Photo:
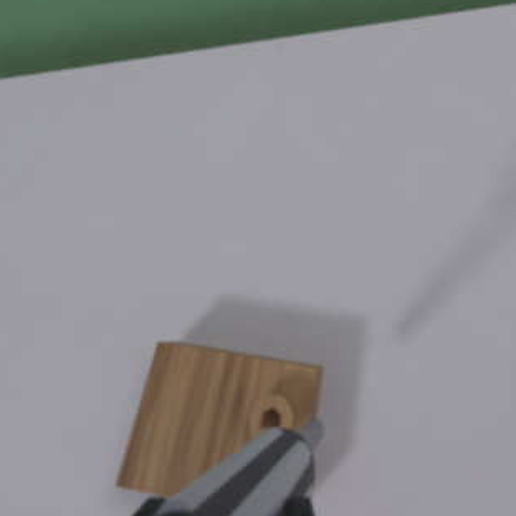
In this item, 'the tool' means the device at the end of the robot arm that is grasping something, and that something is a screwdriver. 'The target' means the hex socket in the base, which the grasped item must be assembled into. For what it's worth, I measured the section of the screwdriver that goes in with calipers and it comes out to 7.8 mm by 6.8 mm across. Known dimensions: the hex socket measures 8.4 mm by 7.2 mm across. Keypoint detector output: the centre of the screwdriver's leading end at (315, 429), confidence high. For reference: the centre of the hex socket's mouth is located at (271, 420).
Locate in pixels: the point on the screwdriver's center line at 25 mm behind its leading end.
(305, 440)

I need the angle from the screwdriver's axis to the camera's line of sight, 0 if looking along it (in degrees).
10

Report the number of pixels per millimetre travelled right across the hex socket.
2.4

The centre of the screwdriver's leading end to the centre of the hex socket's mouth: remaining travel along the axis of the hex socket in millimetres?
Hard to tell from nearly end-on: about 0 to 14 mm. A side view would help.

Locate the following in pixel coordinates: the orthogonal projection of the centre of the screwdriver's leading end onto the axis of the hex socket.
(267, 422)

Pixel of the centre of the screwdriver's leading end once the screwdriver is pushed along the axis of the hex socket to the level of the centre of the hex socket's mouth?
(317, 426)

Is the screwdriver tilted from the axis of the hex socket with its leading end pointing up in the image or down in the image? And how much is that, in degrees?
0°

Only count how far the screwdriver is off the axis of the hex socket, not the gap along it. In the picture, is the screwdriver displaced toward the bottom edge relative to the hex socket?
Yes

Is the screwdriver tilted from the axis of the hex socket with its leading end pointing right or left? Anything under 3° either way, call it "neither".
neither

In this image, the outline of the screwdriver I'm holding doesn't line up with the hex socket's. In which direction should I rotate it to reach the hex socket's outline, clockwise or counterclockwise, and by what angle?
Clockwise, 8°.

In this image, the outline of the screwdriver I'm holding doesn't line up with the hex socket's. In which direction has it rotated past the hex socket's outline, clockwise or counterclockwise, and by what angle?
Counterclockwise, 8°.
